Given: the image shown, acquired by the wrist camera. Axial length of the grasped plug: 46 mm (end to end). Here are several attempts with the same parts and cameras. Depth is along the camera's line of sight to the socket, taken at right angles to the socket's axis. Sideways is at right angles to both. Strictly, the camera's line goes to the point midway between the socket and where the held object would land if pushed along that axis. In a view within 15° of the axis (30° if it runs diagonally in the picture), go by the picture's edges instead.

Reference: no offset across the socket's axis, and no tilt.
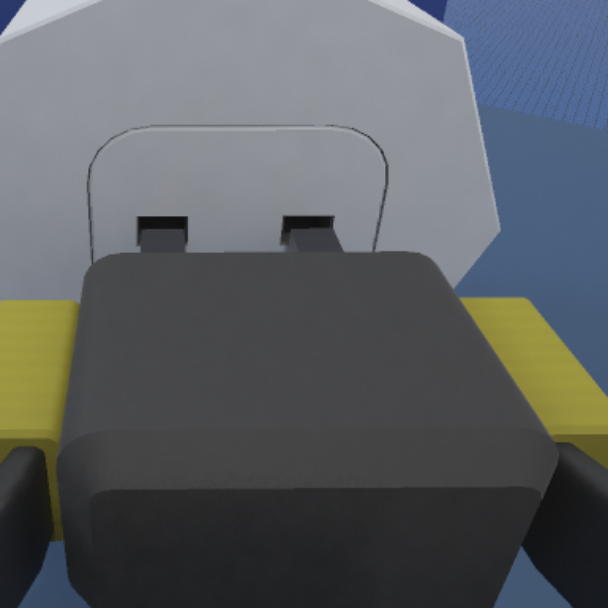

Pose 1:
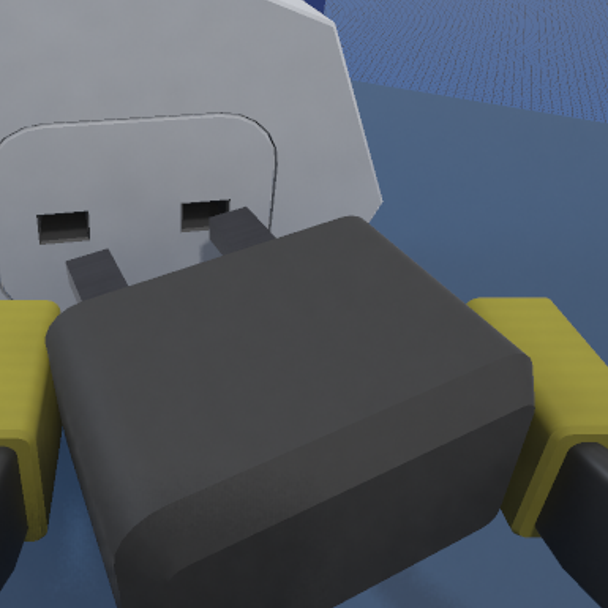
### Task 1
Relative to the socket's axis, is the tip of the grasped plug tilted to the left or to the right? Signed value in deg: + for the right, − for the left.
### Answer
-13

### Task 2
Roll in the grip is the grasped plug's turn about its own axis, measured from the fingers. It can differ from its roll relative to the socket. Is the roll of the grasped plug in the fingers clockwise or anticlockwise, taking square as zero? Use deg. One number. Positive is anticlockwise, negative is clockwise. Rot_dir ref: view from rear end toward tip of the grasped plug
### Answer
4

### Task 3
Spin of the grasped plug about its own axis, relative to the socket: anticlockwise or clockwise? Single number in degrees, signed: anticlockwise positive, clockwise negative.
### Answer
5

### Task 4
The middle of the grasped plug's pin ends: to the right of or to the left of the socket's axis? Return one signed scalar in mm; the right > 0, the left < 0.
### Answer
3
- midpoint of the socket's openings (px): (135, 221)
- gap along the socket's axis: 6 mm

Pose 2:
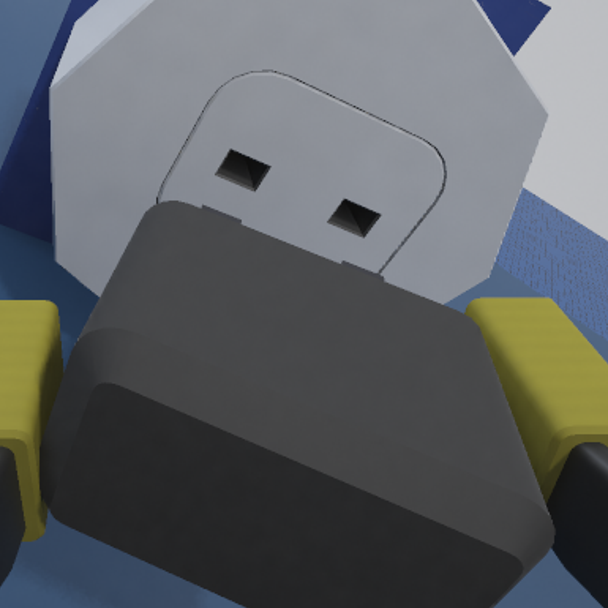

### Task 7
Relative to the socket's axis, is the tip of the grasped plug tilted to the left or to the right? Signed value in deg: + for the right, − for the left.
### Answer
11

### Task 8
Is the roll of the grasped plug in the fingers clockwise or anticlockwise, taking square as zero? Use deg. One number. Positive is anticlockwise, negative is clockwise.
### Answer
-18

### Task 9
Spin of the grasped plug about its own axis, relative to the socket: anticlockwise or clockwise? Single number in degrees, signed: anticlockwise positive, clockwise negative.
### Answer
9

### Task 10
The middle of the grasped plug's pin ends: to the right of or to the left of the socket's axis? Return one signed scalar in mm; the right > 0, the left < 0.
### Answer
-5
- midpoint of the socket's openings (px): (299, 195)
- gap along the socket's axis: 14 mm

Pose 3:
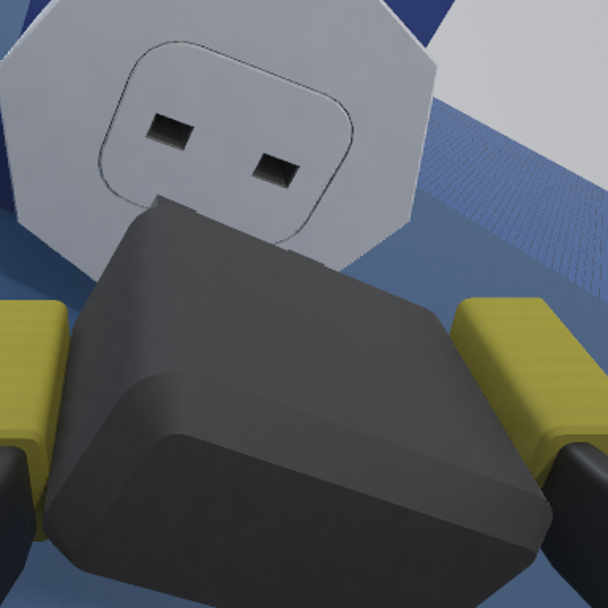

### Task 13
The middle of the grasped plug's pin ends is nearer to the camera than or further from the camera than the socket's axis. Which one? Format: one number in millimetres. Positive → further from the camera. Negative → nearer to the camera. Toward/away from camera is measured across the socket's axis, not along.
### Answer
0

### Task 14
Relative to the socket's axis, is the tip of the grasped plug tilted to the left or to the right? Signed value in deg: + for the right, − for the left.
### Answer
-2

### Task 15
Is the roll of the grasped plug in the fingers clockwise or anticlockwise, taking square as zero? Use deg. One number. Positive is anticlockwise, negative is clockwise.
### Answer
-26

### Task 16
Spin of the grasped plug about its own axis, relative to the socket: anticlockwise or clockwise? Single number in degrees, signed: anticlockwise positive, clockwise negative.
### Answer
-5

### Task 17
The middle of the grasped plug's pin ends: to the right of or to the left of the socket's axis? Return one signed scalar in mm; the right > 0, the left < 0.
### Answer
0
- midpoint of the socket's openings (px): (223, 151)
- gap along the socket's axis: 29 mm

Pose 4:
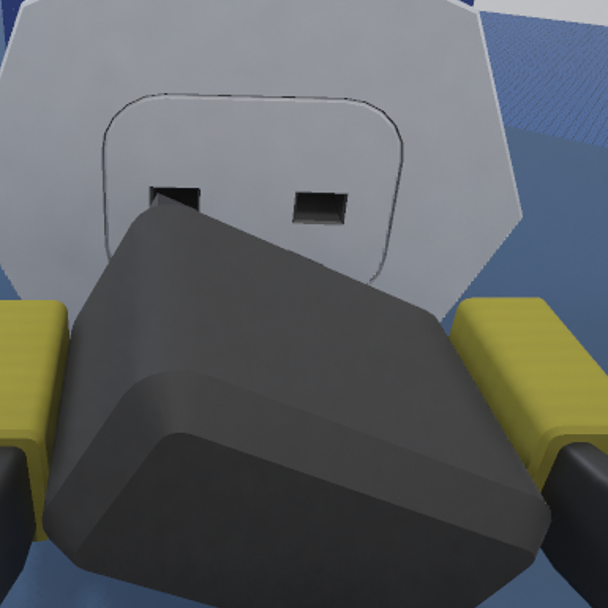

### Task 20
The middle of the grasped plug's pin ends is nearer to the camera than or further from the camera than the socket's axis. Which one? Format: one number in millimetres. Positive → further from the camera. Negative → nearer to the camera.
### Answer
3

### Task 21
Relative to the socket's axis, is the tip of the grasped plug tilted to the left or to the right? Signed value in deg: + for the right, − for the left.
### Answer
-4

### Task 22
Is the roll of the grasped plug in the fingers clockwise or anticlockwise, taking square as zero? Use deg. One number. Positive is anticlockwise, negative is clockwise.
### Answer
-27

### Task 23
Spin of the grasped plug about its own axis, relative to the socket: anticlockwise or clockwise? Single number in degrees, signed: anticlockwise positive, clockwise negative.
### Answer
-27

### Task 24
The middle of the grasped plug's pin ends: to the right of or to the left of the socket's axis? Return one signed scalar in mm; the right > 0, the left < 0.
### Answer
-2
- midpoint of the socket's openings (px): (246, 206)
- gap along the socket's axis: 4 mm

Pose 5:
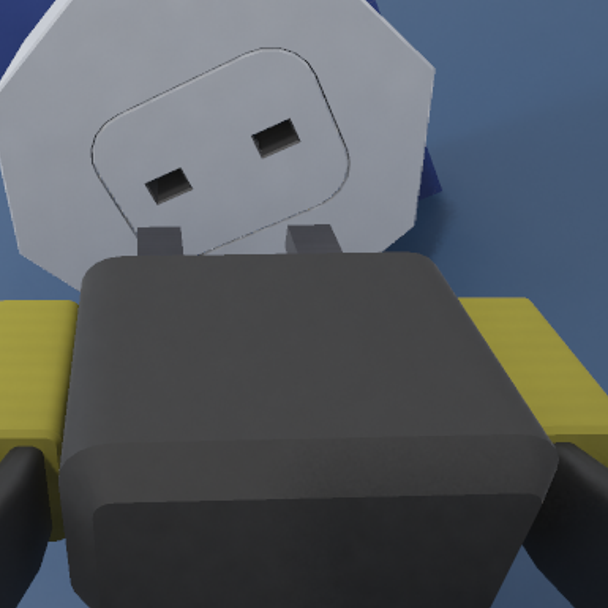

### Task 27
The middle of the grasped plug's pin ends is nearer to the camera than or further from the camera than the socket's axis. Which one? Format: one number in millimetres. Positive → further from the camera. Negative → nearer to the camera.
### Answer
-2

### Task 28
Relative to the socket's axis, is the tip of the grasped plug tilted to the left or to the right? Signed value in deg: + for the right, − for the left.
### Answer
-1

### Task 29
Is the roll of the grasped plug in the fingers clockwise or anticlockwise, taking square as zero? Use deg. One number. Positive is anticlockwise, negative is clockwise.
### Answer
0

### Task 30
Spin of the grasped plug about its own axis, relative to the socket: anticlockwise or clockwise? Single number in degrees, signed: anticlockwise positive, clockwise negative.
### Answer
-27

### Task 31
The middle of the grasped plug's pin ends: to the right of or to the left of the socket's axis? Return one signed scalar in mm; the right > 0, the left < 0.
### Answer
-1
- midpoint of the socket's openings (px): (221, 163)
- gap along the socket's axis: 26 mm

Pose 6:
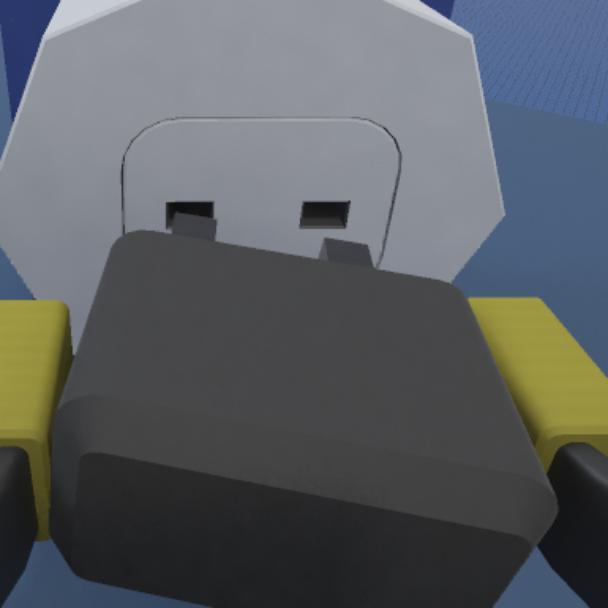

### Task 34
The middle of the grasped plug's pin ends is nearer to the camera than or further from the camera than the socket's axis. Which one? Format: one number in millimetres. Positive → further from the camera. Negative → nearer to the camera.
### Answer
-2

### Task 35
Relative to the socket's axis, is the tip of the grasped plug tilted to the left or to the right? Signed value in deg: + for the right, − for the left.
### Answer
8

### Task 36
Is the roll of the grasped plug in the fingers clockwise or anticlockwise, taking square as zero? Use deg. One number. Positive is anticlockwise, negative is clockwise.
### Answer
-6

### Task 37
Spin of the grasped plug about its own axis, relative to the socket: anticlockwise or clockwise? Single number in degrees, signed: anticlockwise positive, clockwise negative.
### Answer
-6

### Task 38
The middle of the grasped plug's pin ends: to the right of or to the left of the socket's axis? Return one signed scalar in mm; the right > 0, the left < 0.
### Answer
1
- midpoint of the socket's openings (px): (257, 215)
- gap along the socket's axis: 9 mm

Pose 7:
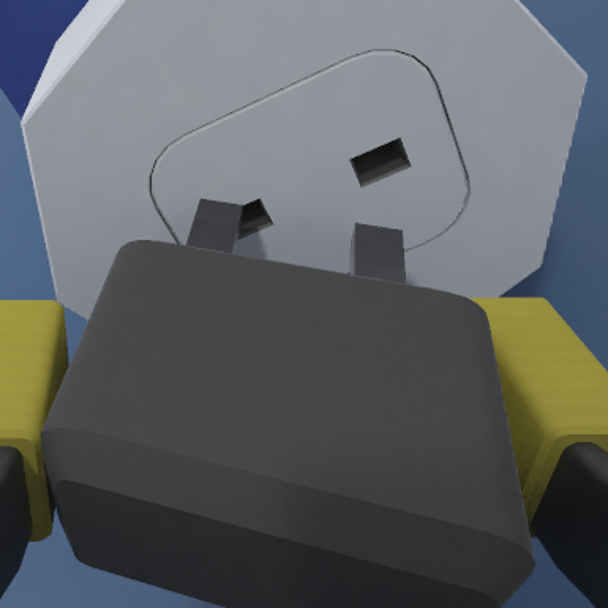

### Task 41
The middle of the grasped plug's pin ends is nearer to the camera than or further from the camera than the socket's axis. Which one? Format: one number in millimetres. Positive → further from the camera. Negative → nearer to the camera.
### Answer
0

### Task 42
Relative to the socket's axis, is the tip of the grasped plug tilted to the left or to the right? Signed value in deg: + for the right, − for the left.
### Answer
18

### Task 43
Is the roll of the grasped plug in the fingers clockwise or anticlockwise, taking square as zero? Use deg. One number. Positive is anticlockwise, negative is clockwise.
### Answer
1

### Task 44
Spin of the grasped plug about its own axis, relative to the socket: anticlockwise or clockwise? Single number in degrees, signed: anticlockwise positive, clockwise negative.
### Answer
-27

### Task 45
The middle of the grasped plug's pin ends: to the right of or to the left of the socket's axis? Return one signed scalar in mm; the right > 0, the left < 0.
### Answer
-3
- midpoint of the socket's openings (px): (310, 193)
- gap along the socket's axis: 5 mm
